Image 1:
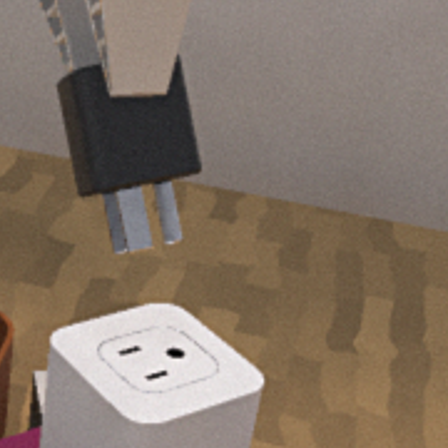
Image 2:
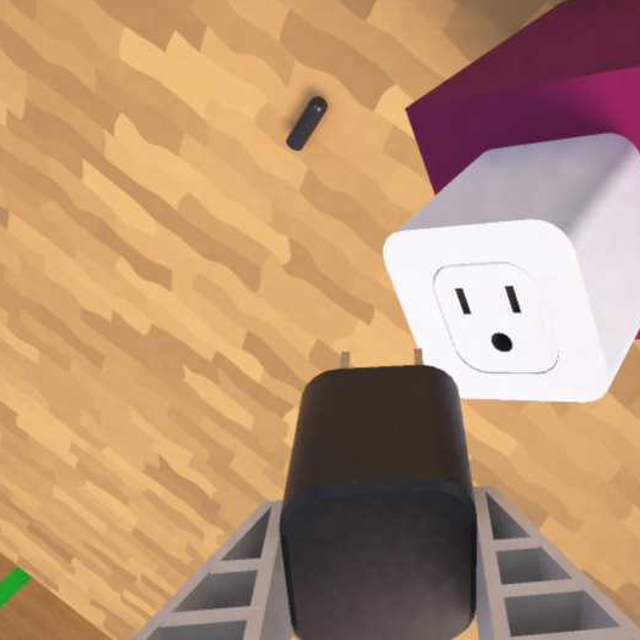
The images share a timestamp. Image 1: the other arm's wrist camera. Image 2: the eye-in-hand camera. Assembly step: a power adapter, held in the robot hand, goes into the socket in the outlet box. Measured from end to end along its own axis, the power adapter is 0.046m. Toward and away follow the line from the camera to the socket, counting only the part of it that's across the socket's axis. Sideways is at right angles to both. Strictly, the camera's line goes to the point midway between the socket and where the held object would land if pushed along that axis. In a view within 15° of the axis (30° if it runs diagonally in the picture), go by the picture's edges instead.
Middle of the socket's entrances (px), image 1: (158, 358)
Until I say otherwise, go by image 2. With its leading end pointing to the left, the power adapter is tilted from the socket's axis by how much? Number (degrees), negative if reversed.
21
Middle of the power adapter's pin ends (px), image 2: (384, 388)
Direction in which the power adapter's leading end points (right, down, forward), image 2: [-0.13, -0.42, 0.90]
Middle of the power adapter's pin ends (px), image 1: (152, 247)
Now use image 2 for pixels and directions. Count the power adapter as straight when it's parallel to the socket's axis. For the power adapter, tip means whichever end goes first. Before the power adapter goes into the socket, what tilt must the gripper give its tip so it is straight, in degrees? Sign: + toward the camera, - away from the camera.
+25°
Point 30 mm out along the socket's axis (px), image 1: (173, 263)
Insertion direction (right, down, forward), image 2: [0.40, -0.51, 0.76]
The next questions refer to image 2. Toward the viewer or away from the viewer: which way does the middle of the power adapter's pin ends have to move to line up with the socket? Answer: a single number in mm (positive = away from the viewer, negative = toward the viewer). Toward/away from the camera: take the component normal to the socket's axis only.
4.7
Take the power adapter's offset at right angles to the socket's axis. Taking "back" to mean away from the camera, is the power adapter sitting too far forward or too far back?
too far forward
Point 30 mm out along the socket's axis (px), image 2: (429, 403)
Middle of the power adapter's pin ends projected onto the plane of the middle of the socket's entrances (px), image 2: (475, 283)
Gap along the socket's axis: 38.1 mm
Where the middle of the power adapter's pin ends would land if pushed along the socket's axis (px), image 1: (133, 370)
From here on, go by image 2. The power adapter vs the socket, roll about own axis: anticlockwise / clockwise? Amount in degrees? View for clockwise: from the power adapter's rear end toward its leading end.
17° clockwise
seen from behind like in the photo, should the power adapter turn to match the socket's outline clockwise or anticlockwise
anticlockwise
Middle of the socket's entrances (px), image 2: (494, 320)
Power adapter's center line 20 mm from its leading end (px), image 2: (383, 454)
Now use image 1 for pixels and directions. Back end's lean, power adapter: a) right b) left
b
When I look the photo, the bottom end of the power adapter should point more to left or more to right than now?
left
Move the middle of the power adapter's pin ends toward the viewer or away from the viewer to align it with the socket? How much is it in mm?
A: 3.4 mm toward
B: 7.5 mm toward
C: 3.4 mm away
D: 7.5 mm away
D
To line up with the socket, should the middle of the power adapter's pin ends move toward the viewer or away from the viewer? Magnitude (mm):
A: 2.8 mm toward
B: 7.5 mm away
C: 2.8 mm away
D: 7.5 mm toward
B
